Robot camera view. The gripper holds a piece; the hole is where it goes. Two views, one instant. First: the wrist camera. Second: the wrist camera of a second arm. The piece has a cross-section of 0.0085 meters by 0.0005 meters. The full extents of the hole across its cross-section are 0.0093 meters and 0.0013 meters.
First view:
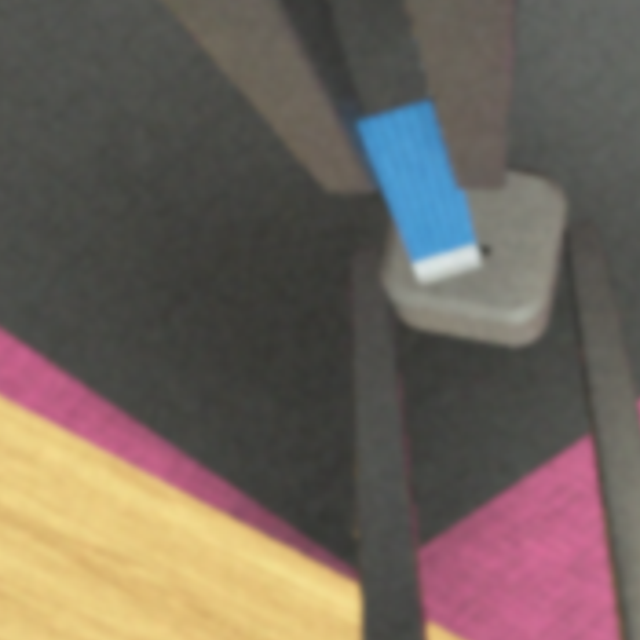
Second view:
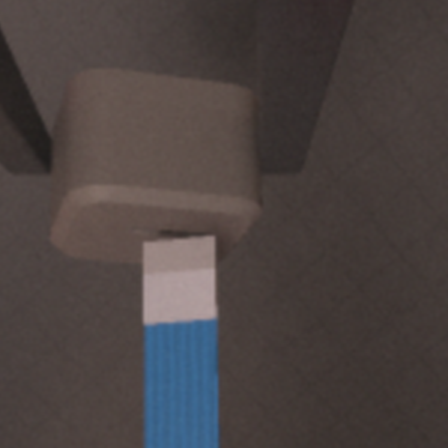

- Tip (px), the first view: (450, 273)
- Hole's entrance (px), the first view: (456, 243)
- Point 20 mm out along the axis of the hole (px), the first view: (444, 197)
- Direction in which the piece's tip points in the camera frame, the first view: [0.01, 0.18, 0.98]
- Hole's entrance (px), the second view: (172, 233)
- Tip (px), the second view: (179, 239)
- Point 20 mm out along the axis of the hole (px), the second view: (173, 394)
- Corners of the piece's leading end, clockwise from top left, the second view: (143, 242), (214, 235), (215, 237), (145, 243)
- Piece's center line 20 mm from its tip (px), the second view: (181, 407)
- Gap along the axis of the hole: 3 mm
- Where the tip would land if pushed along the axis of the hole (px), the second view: (179, 218)
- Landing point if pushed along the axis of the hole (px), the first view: (451, 278)
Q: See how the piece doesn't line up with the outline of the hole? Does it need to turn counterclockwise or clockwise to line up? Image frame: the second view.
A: clockwise
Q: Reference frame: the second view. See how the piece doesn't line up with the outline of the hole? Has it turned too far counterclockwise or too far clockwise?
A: counterclockwise
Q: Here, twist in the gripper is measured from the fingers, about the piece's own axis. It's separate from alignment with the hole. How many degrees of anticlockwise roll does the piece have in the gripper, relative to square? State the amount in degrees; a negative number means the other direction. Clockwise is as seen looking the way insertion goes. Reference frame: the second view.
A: 17
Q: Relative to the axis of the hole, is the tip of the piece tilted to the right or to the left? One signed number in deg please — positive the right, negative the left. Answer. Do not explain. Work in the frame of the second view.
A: 0
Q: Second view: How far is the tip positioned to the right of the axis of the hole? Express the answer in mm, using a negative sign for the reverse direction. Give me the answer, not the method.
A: 1
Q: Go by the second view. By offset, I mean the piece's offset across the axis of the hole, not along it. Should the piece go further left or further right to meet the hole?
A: left
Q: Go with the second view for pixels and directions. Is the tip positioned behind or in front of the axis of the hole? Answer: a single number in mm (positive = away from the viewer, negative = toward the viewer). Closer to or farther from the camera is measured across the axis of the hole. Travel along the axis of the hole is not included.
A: -5
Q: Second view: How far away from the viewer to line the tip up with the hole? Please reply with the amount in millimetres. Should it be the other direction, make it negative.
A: 5
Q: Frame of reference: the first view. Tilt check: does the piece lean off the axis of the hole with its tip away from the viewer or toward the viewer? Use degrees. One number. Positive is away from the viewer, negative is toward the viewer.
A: 0
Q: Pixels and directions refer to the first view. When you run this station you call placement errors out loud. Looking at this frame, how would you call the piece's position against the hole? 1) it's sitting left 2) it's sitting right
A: 1
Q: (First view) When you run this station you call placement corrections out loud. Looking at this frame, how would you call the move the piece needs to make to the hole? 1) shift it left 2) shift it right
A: 2
